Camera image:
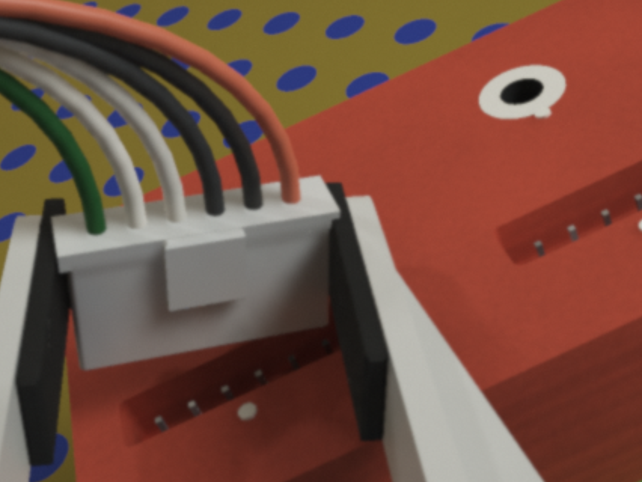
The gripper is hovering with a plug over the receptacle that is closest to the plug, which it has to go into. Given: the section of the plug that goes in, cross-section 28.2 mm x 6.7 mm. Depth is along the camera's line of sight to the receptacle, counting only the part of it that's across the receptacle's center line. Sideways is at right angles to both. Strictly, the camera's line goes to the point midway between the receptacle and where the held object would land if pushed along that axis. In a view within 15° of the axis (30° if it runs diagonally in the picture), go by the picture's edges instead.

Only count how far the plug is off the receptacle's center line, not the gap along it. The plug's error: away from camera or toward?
Away from the camera.

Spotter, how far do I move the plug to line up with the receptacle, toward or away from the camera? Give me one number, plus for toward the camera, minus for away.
+3.3 mm

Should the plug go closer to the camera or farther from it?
Closer

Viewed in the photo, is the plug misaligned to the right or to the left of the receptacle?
Left

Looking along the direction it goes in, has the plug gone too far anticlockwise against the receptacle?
Yes

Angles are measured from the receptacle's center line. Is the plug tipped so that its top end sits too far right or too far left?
right

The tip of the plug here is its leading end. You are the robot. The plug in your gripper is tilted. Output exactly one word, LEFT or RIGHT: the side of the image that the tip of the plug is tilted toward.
LEFT

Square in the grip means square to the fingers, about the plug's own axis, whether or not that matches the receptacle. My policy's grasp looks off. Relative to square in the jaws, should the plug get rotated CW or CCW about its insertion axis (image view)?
CW

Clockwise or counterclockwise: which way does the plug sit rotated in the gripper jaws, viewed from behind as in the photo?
Counterclockwise
